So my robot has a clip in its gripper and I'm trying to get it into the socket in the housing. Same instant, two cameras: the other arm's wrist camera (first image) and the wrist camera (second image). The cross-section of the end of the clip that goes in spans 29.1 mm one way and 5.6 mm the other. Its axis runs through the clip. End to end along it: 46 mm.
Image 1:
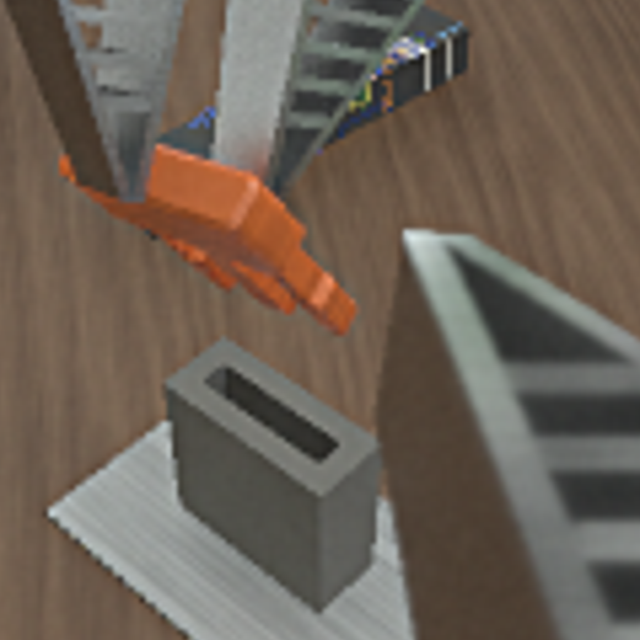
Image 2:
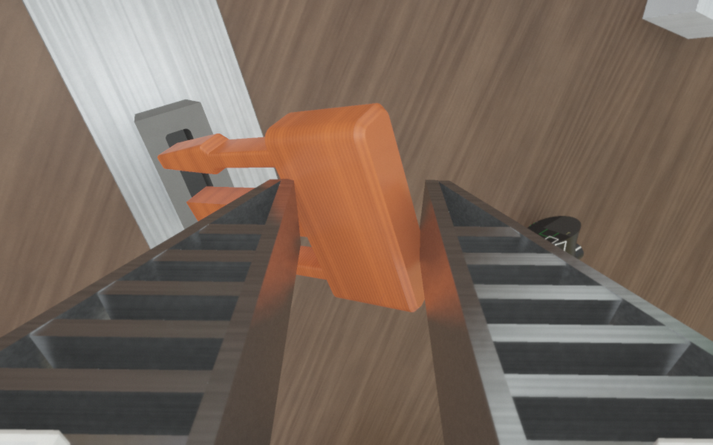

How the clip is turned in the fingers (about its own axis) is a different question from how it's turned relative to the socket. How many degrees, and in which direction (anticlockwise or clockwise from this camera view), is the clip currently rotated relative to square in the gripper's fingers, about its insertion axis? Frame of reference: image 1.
33°, anticlockwise

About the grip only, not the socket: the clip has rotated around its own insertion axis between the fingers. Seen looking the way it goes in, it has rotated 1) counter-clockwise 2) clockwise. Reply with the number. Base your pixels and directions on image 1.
1

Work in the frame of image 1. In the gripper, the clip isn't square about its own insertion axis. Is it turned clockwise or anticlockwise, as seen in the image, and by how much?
anticlockwise, 33°

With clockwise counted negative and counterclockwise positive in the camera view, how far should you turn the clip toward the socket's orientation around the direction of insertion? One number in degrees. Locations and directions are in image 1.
-8°

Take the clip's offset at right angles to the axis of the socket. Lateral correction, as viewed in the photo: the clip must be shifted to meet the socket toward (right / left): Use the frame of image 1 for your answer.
Left

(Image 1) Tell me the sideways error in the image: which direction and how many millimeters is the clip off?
Right, 3 mm

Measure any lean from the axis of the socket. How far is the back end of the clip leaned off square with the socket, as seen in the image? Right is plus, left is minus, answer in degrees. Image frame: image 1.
-23°

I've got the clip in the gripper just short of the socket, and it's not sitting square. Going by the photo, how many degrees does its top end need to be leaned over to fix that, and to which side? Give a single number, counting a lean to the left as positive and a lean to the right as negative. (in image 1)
-23°

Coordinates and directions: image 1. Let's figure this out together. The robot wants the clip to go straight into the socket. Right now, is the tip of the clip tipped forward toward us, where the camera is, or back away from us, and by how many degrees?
Back away from us, 22 degrees.

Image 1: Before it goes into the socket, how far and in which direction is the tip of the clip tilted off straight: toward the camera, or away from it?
22° away from the camera
